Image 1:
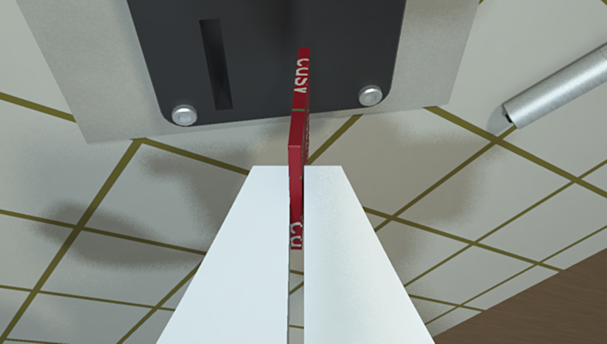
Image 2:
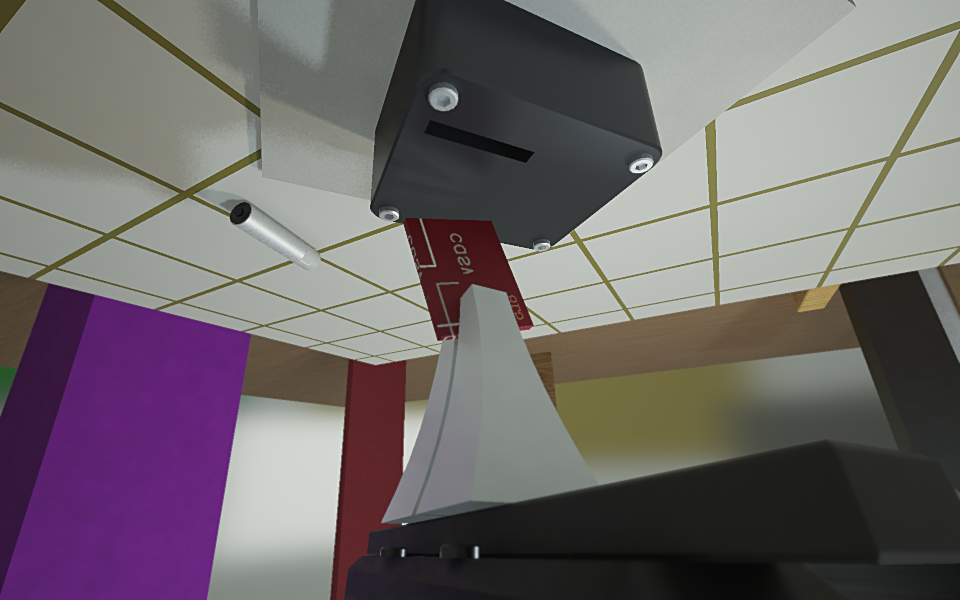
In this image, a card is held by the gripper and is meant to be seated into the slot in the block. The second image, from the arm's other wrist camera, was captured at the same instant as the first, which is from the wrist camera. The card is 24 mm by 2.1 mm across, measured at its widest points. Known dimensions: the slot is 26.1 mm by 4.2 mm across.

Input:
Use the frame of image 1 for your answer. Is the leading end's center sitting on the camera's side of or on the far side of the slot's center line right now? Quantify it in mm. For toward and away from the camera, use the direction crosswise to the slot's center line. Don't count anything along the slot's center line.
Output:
1.9 mm to the far side

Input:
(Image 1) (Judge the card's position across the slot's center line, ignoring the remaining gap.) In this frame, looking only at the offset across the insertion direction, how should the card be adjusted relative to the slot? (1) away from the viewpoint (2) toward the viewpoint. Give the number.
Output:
2

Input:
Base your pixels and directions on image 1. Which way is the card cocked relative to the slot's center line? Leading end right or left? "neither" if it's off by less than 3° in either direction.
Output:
Right

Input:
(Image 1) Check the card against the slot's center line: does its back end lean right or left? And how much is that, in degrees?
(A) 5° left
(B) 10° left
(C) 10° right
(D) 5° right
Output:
B
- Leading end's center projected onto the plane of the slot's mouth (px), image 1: (297, 64)

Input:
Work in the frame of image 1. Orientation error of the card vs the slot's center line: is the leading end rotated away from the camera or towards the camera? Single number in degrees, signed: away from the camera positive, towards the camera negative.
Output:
13
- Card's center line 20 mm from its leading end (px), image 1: (299, 157)

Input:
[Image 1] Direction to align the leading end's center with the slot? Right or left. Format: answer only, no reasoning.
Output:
Left
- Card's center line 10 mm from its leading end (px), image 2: (460, 253)
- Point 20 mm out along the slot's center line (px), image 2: (485, 218)

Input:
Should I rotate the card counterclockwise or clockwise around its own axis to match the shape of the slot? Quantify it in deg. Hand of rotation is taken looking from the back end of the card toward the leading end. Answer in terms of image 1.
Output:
1° counterclockwise
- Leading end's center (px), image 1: (304, 98)
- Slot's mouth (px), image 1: (217, 68)
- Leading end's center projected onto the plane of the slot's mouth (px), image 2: (448, 186)
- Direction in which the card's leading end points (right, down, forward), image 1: [0.05, -0.65, 0.76]
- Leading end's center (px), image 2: (449, 221)
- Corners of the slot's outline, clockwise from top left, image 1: (198, 20), (219, 18), (233, 108), (215, 110)
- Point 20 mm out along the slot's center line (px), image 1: (222, 136)
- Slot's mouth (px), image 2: (481, 143)

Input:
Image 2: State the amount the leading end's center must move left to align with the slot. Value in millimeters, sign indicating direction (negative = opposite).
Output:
-8.3
